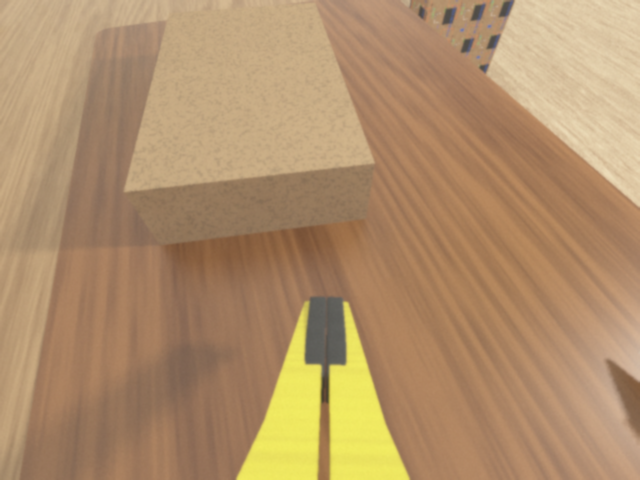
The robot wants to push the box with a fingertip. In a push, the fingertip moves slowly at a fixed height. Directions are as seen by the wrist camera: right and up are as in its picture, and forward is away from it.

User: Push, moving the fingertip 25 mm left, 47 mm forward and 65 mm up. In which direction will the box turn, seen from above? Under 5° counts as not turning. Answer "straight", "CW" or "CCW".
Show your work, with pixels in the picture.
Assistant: The push goes from (326, 307) to (274, 156).
In the picture, it goes mostly up.
The center of mass is at (252, 100). Projected to the push's height, it's at (250, 88).
The push's line passes through the center of mass.
Pushing up, through the center of mass, slides it with almost no turn.
Answer: straight

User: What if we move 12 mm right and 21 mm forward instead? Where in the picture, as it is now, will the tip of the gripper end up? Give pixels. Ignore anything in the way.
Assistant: (354, 297)

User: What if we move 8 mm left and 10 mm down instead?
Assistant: (303, 335)

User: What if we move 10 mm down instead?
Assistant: (326, 336)

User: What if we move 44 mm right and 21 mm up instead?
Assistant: (450, 247)
